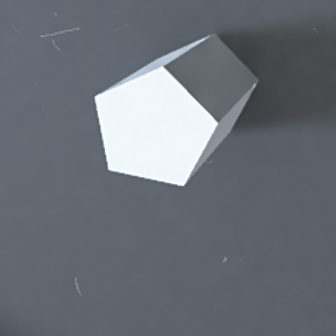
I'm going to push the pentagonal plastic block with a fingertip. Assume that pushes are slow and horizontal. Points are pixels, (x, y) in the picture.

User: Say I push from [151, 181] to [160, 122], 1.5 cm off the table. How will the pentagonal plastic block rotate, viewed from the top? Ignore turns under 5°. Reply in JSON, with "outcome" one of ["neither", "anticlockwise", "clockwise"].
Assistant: {"outcome": "clockwise"}
